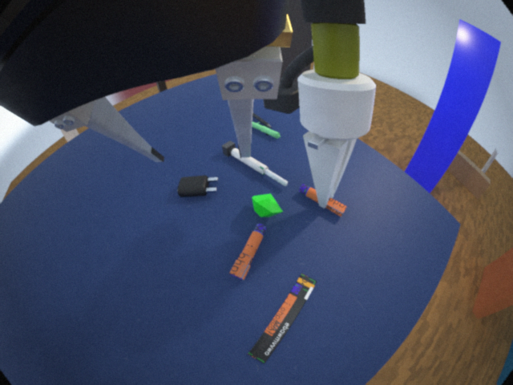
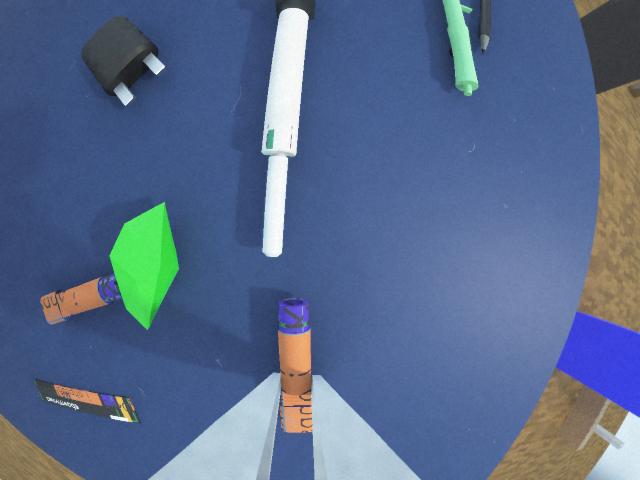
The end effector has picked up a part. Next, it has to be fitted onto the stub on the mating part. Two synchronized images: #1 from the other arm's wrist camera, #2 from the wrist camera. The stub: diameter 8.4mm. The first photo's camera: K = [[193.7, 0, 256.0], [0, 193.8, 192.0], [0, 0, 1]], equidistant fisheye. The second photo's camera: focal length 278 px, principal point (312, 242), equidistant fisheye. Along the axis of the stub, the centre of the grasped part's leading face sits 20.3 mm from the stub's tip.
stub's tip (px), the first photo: (286, 184)
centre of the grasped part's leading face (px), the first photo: (301, 187)
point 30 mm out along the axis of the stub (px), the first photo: (302, 194)
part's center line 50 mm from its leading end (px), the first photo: (330, 203)
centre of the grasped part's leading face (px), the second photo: (293, 302)
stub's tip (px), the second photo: (272, 256)
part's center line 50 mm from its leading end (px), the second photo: (296, 394)
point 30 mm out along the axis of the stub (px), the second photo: (269, 321)
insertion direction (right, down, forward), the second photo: [0.06, -1.00, -0.07]
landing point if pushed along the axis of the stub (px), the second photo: (295, 257)
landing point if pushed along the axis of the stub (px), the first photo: (290, 181)
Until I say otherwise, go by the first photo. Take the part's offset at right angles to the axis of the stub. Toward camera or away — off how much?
7.1 mm away from the camera.
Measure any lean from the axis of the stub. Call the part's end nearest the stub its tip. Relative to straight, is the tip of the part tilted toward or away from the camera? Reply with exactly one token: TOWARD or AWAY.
TOWARD
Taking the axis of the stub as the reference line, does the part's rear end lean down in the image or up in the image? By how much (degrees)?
up, 3°
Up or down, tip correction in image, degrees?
Up 3°
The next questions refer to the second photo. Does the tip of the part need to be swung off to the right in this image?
Yes.
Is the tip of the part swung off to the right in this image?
No.
